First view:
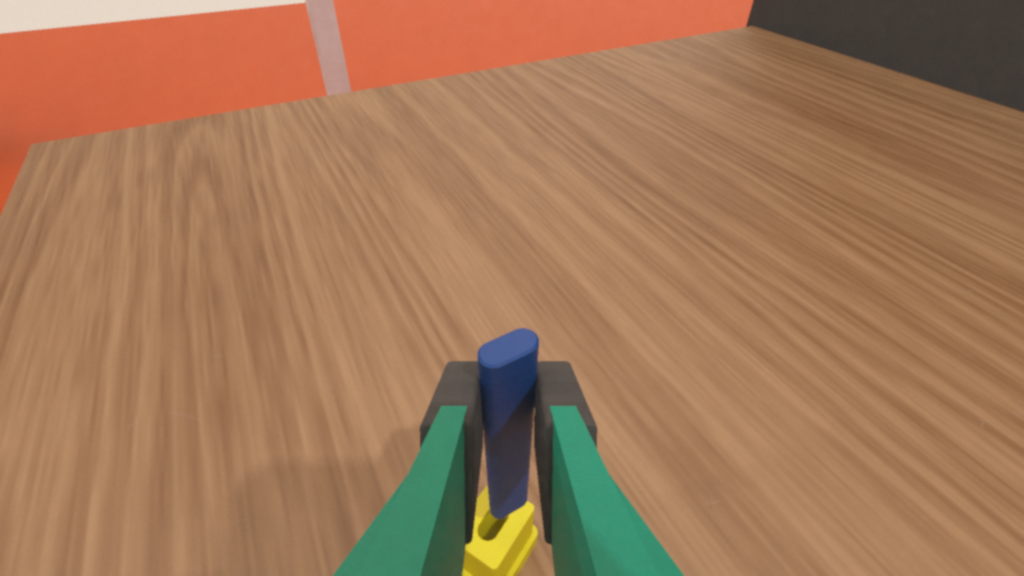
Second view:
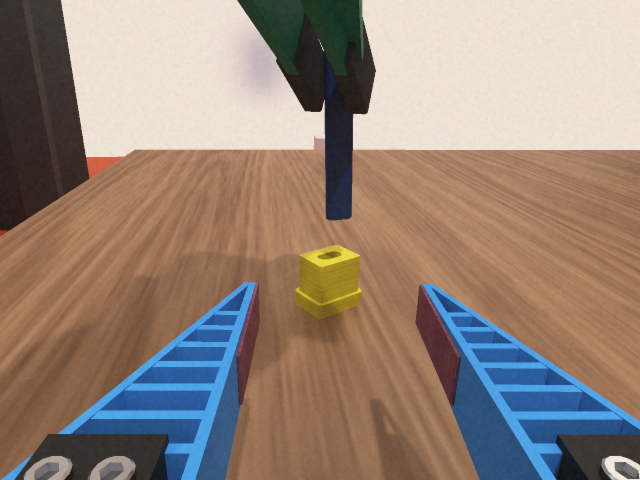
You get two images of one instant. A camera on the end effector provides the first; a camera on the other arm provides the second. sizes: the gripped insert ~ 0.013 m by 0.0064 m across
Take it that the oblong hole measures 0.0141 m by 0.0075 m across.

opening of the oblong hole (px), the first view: [493, 521]
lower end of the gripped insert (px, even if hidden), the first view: [508, 503]
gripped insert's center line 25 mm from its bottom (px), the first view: [508, 472]
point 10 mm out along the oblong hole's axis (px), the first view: [492, 508]
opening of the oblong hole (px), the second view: [329, 255]
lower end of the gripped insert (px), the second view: [338, 217]
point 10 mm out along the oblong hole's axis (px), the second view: [330, 237]
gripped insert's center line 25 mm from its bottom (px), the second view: [338, 169]
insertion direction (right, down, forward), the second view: [-0.02, 0.94, 0.35]
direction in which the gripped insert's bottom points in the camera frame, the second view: [0.02, 0.90, 0.45]
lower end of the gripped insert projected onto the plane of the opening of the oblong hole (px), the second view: [337, 259]
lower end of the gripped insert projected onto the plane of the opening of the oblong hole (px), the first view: [508, 534]
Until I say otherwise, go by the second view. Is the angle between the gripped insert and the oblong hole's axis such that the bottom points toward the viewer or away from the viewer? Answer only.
away
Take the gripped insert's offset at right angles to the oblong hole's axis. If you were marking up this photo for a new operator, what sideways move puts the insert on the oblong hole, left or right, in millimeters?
Left, 3.9 mm
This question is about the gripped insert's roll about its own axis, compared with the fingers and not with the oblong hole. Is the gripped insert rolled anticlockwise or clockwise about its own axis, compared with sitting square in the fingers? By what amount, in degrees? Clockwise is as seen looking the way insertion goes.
anticlockwise, 30°
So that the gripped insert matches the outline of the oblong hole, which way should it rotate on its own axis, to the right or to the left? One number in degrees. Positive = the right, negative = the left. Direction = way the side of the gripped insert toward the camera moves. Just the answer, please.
27
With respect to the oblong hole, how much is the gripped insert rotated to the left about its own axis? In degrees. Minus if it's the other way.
27
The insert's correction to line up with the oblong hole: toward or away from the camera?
Away
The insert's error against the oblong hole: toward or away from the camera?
Toward
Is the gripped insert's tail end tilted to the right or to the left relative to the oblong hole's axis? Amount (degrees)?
left, 2°
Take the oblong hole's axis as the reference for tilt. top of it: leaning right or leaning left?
left
